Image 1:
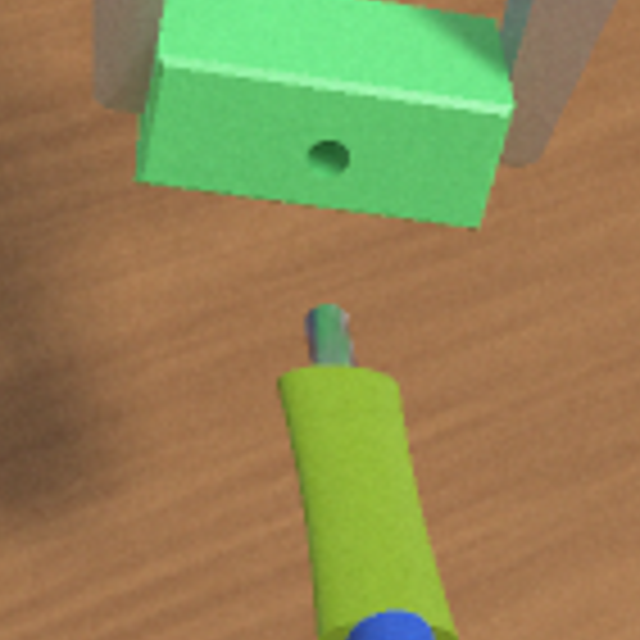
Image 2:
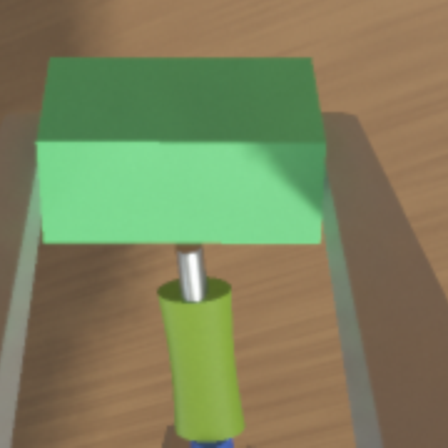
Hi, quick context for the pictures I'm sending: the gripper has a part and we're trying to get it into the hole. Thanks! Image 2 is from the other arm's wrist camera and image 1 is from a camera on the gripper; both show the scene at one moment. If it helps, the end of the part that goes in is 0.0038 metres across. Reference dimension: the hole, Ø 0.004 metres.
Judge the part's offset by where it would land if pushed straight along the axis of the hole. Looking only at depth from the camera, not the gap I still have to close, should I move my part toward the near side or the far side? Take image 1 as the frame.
Toward the near side.
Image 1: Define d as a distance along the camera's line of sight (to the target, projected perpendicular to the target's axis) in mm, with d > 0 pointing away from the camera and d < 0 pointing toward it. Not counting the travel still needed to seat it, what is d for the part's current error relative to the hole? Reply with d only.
6.0
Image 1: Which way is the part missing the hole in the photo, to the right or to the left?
It's missing it to the left.
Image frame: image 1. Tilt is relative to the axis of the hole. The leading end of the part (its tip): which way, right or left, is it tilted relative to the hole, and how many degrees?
Left, 5°
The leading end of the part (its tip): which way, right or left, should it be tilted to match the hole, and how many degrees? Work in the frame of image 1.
Right, 5°
